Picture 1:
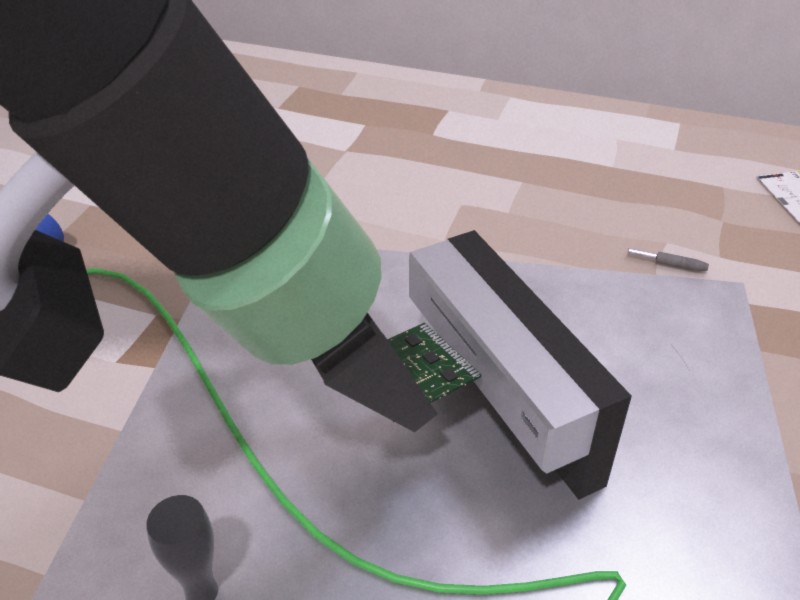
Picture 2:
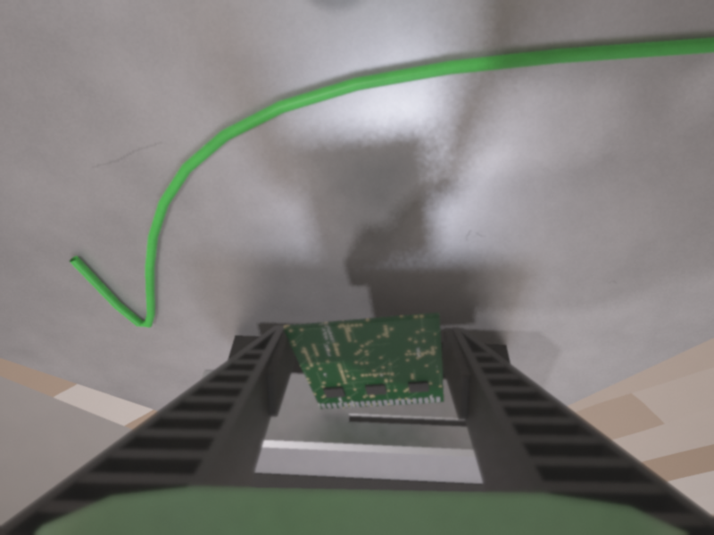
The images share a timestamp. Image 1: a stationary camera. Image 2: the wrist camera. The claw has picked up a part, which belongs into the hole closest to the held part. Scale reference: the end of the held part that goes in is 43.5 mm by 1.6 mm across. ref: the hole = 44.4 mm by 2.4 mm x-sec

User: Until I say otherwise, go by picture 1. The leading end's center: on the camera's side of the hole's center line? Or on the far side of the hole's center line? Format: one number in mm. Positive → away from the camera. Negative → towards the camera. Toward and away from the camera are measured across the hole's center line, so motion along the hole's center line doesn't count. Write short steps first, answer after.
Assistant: Picture 1: leading end at (452, 348), hole at (452, 326)
Picture 2: leading end at (381, 403), hole at (411, 420)
Let g be the gap along the axis, d the offset away from picture 1's camera, and s the offset downward in picture 1
s ≈ 9.9 mm
In picture 1 it looks 3.5 mm out along the axis: 0.93 g + 0.37 d - 0.01 s = 3.5
In picture 2 it looks 3.5 mm out along the axis: 0.47 g + 0.75 d + 0.46 s = 3.5
Solving: g = 5.9 mm, d = -5.1 mm
So: -5.1
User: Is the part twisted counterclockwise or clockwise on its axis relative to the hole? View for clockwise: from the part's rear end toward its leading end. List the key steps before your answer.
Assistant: Across its leading end, its midline runs from (425, 323) to (481, 375)
Matched to the hole, that would run from (425, 322) to (481, 376)
So it's rolled about 2° counterclockwise
So: Counterclockwise
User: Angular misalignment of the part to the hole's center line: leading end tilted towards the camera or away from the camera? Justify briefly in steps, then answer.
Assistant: Leading end at (452, 348)
20 mm back along its center line: (417, 365)
If it were straight, that would be at (414, 362)
The difference has a component of 1.8 px towards the camera
At about 0.69 px/mm, that's 1.8 / 0.69 = 2.6 mm
Its rear end leans asin(2.6 / 20) = 7° that way, so its leading end points away from the camera
So: Away
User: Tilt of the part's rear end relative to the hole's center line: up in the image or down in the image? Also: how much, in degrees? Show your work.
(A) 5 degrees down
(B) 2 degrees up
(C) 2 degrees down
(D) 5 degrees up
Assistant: Leading end at (452, 348)
20 mm back along its center line: (417, 365)
If it were straight, that would be at (414, 362)
The difference has a component of 3.4 px down in the image
At about 2.19 px/mm, that's 3.4 / 2.19 = 1.6 mm
Its rear end leans asin(1.6 / 20) = 5° that way, so its leading end points up in the image
So: A
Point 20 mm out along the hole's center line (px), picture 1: (414, 339)
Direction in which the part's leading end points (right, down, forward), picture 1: [0.82, -0.35, 0.45]
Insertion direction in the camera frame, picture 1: [0.90, -0.31, 0.32]
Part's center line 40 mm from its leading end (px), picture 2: (364, 338)
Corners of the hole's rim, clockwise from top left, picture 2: (349, 414), (474, 419), (475, 426), (348, 420)
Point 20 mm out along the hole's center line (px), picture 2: (415, 390)
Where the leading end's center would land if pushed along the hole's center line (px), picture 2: (380, 412)
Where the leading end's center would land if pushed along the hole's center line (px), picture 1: (463, 344)
